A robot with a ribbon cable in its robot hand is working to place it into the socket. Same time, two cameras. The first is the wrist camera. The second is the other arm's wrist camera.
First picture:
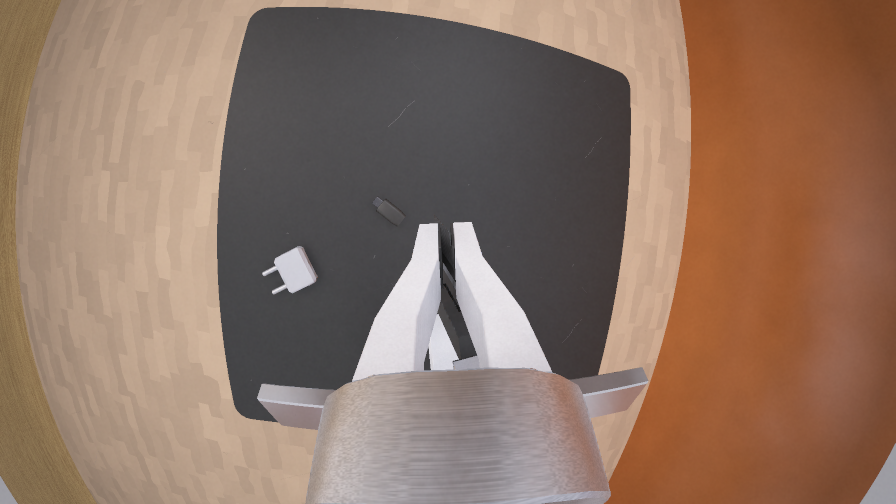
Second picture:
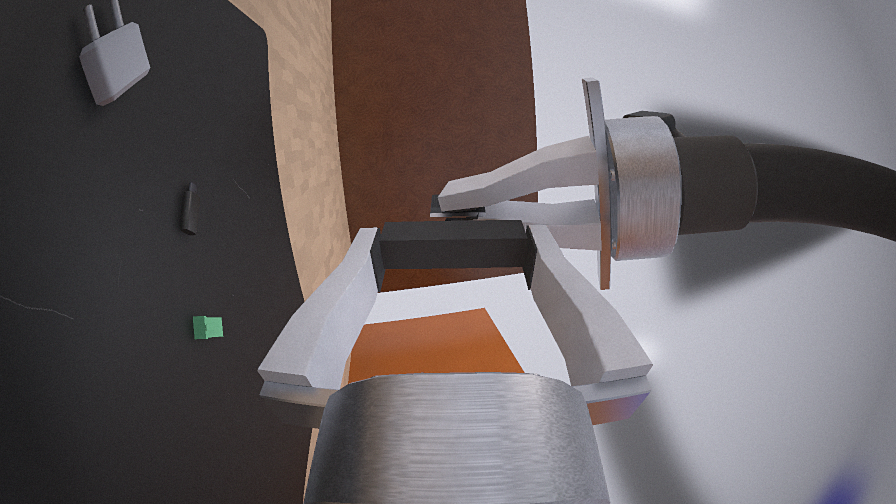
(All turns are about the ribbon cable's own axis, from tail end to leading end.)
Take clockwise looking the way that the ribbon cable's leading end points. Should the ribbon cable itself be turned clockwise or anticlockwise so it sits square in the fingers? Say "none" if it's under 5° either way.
clockwise

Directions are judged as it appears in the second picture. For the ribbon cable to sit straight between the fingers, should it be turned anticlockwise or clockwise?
anticlockwise

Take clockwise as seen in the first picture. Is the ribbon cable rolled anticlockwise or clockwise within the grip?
anticlockwise
